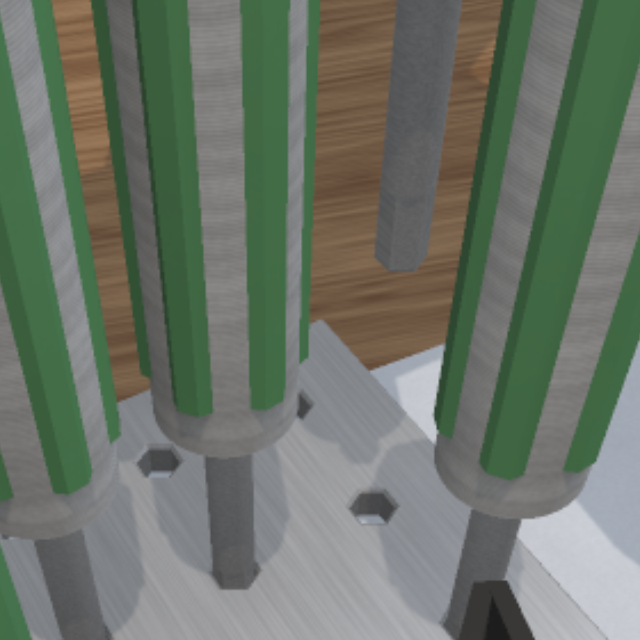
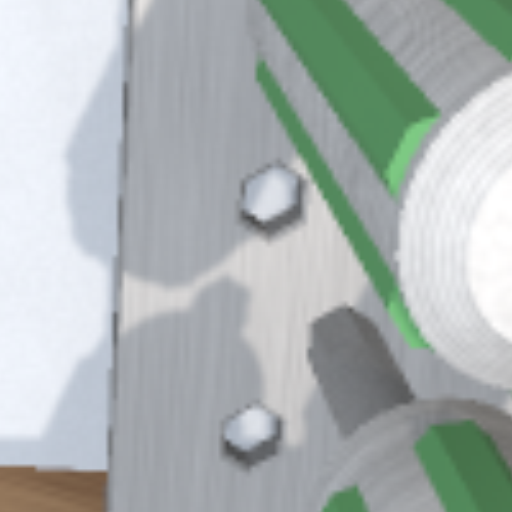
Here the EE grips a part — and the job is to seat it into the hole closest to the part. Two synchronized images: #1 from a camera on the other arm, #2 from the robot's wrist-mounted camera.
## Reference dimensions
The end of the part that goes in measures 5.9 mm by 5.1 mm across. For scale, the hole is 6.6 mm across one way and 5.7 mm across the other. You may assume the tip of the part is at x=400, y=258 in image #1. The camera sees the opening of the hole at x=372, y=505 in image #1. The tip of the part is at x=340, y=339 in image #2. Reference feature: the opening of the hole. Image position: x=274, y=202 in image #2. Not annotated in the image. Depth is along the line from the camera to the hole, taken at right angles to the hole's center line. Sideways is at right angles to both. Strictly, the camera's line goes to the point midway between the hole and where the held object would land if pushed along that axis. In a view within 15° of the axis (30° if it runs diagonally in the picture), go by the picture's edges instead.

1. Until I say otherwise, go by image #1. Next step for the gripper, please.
It's lined up and straight, so slide it straight in.
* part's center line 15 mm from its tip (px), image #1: x=413, y=136
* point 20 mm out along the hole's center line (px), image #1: x=383, y=407
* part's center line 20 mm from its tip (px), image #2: x=381, y=423
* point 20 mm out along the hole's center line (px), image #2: x=301, y=258
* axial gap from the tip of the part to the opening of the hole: 43.3 mm
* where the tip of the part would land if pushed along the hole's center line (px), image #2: x=273, y=203
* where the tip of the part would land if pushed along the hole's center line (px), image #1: x=372, y=505
